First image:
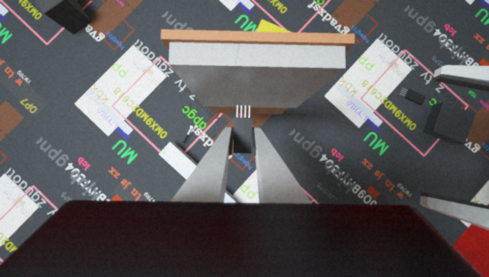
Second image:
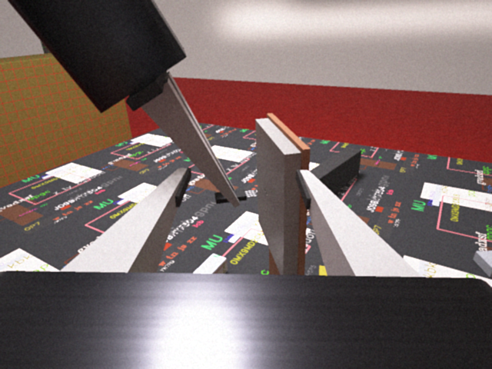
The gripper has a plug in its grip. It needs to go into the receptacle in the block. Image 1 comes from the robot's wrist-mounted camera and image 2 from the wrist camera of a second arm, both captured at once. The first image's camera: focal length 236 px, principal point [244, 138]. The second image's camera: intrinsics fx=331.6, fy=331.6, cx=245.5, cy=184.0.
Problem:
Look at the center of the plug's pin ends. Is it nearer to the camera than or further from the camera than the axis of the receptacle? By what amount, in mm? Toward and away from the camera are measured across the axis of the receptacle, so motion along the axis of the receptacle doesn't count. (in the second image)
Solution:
3.3 mm nearer
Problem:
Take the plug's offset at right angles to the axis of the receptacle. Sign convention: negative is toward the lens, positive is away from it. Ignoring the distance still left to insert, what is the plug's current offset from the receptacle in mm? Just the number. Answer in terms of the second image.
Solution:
-3.3
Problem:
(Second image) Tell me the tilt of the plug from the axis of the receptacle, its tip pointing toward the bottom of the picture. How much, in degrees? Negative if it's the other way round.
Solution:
0.4
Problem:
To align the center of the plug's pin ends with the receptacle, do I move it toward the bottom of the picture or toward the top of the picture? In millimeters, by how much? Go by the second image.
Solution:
0.2 mm up
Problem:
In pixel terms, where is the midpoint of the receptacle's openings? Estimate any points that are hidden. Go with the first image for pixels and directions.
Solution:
[239, 93]
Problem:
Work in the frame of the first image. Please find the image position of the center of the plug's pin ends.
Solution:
[243, 105]
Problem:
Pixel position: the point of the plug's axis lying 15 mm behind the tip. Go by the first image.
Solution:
[242, 129]
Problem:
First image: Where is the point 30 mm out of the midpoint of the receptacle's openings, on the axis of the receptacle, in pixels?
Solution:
[238, 140]
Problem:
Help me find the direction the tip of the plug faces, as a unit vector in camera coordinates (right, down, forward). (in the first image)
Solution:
[0.03, -1.00, 0.06]
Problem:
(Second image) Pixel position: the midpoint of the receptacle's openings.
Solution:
[265, 191]
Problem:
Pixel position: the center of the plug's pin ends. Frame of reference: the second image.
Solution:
[255, 193]
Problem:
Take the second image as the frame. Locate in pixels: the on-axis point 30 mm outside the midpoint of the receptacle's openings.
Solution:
[226, 196]
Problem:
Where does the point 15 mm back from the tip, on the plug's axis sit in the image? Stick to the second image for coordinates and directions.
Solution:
[235, 195]
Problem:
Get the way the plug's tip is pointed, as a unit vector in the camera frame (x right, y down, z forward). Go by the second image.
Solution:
[0.98, -0.11, 0.14]
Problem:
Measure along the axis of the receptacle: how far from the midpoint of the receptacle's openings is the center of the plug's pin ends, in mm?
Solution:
8.3 mm
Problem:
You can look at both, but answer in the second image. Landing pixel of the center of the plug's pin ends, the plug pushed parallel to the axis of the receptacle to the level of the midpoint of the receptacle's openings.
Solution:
[266, 191]
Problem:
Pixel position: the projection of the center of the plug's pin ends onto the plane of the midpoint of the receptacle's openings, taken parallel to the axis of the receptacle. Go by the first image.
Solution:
[243, 92]
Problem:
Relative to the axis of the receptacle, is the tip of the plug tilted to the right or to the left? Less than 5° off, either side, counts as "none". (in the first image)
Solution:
none
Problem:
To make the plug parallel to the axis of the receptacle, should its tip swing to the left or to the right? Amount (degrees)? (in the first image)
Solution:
0.6° left
